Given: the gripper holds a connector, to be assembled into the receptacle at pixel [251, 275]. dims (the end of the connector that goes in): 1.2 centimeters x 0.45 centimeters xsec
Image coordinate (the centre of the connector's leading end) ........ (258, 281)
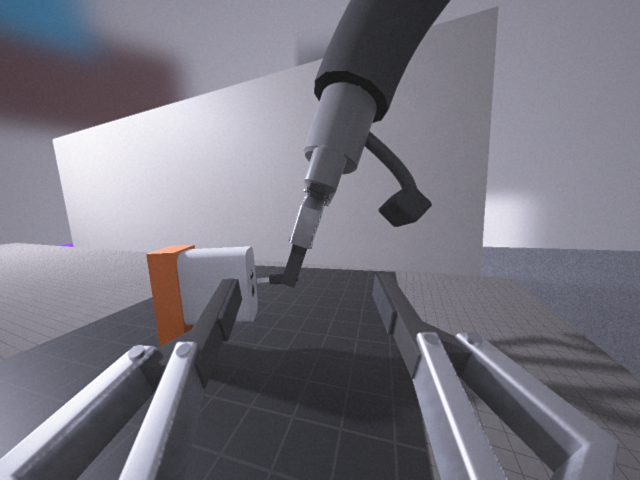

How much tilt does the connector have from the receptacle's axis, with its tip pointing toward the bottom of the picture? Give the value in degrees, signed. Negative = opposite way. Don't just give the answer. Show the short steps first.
Tip at (258, 281)
30 mm back along its center line: (288, 278)
If it were straight, that would be at (289, 279)
The difference has a component of 1.4 px toward the top of the picture
At about 1.04 px/mm, that's 1.4 / 1.04 = 1.3 mm
Its rear end leans asin(1.3 / 30) = 2° that way, so its tip points toward the bottom of the picture
Final answer: 2

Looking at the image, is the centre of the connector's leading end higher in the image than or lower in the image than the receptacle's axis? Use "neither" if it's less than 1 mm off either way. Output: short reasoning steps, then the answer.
Tip at (258, 281), receptacle at (251, 275)
Gap along the axis ≈ 4.8 mm
Pushed straight in, it lands at (253, 281)
Its miss has a component of 5.6 px toward the bottom of the picture
Scale that way ≈ 1.06 px/mm
Offset = 5.6 / 1.06 = 5.3 mm
Final answer: lower
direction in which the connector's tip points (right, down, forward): [-1.00, 0.09, -0.02]
